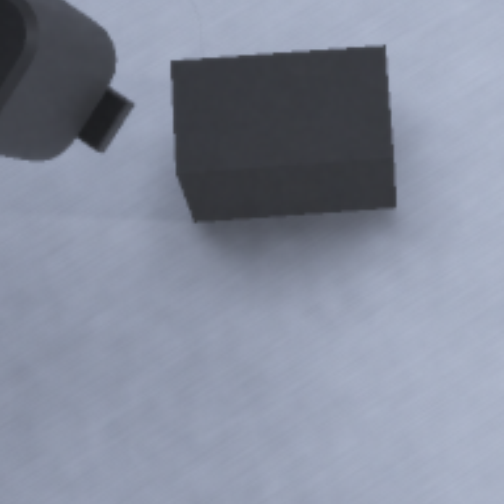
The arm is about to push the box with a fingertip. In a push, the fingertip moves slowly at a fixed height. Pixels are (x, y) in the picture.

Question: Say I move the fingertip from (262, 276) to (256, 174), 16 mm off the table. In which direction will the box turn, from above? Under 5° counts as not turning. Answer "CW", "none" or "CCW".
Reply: CW
